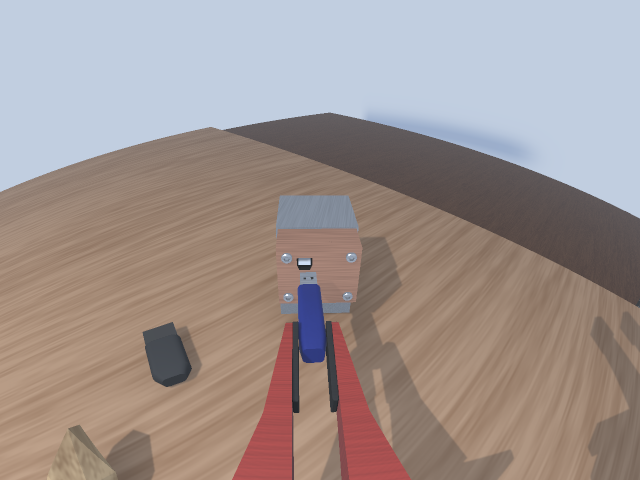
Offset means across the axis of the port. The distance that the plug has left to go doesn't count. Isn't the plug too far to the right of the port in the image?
Yes
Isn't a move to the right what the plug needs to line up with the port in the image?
No
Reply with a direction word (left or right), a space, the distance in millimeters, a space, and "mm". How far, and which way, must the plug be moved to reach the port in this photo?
left 1 mm
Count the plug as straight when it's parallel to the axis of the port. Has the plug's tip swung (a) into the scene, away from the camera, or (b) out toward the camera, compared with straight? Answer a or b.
a
